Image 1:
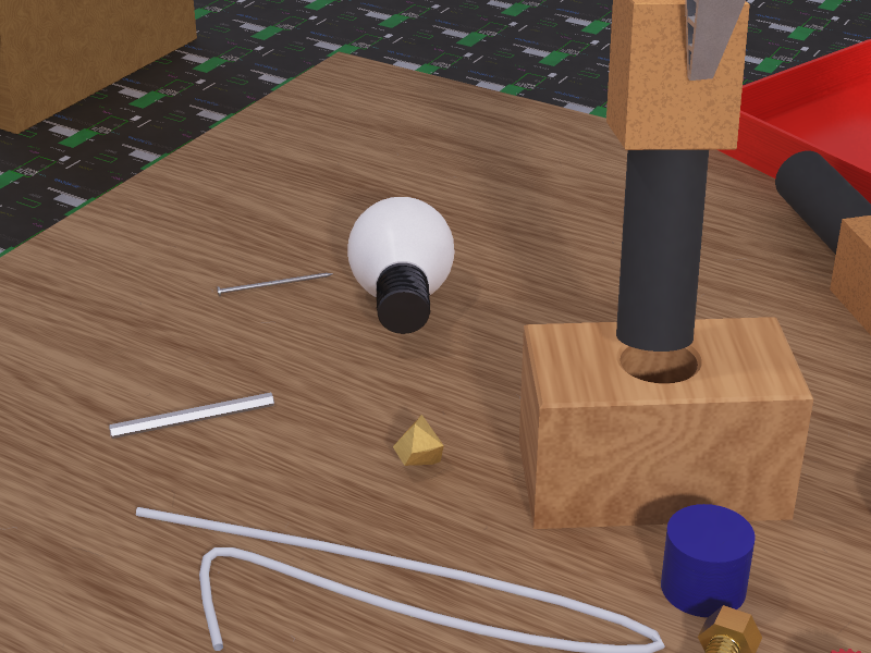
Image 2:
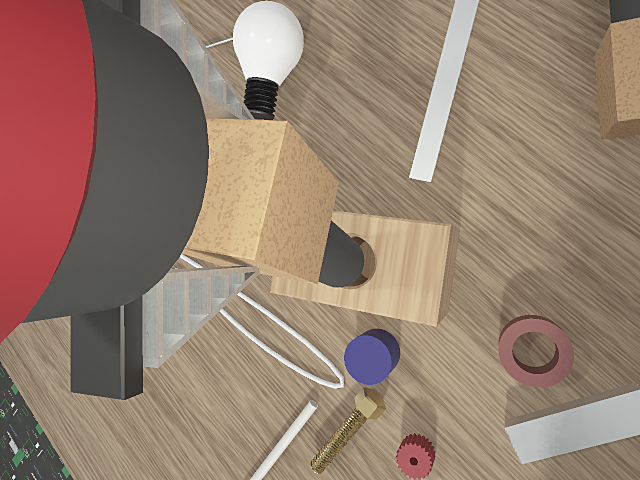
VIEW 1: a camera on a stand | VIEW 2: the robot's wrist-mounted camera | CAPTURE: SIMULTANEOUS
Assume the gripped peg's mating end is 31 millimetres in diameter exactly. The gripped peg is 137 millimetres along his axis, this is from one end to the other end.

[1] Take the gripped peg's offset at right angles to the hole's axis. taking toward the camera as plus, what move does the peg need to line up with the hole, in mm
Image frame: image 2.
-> +2.9 mm

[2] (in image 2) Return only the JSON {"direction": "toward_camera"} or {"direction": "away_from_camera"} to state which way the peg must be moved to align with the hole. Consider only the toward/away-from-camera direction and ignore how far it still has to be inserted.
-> {"direction": "toward_camera"}

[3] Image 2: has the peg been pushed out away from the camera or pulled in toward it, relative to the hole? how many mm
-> pushed out away from the camera, 2.9 mm

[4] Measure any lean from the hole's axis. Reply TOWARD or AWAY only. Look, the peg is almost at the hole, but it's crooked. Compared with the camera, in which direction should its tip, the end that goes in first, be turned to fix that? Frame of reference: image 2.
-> TOWARD

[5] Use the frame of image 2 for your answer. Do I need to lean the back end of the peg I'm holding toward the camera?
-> No.

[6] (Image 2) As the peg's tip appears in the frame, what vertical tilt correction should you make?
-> Tip tilted up

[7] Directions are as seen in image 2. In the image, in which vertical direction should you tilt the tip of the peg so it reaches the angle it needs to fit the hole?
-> Up
